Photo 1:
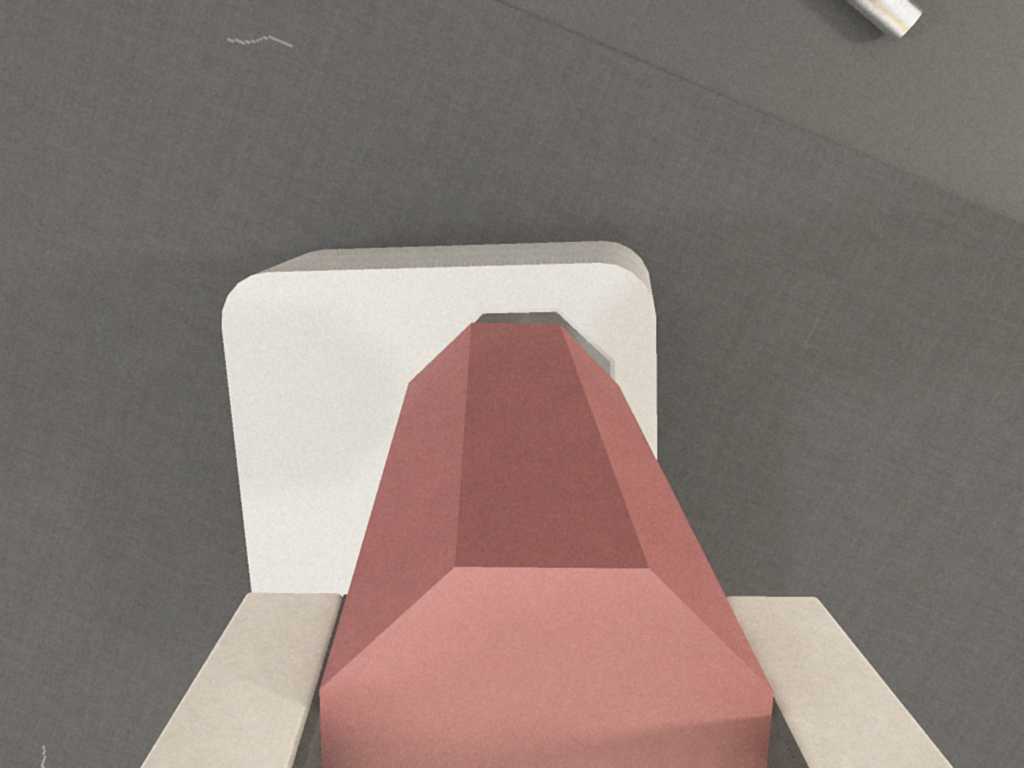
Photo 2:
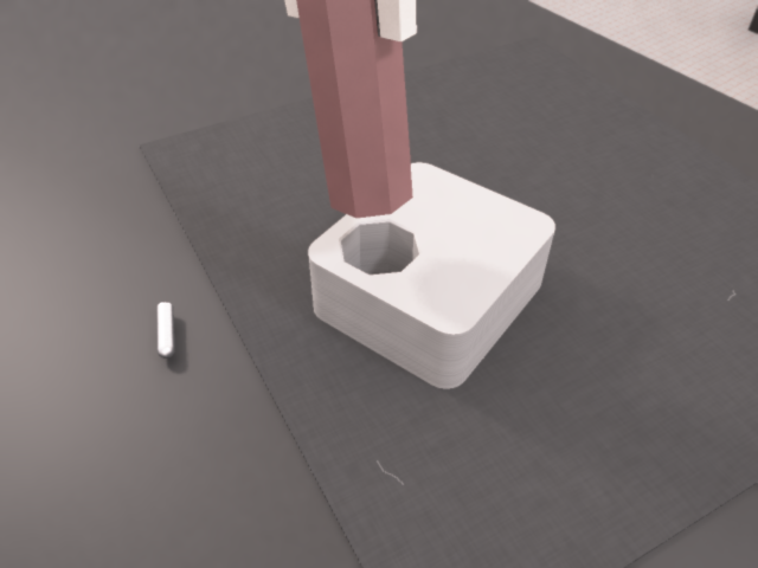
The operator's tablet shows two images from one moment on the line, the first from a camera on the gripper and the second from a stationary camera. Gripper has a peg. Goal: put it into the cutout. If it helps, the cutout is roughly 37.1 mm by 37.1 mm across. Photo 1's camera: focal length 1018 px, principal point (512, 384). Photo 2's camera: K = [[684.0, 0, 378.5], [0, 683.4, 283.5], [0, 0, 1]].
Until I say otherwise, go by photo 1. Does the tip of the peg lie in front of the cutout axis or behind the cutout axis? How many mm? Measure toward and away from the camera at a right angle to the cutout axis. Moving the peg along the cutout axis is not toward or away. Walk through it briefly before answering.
Photo 1: leading end at (513, 425), cutout at (522, 399)
Photo 2: leading end at (370, 193), cutout at (379, 245)
Let g be the gap along the axis, d the offset away from photo 1's camera, and s the offset to the right in photo 1
s ≈ 0.0 mm
In photo 1 it looks 4.9 mm out along the axis: 0.28 g + 0.96 d = 4.9
In photo 2 it looks 23.8 mm out along the axis: 0.74 g + 0.36 d + 0.57 s = 23.8
Solving: g = 34.6 mm, d = -5.0 mm
So: In front, 5.0 mm
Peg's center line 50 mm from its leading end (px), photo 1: (523, 538)
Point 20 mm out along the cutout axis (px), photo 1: (512, 427)
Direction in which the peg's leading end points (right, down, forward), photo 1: [-0.03, -0.25, 0.97]
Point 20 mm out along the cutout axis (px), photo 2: (380, 214)
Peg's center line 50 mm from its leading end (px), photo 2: (358, 90)
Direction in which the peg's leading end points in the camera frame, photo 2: [0.09, 0.75, 0.65]
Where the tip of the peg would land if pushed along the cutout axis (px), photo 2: (371, 249)
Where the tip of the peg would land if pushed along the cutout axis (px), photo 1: (530, 378)
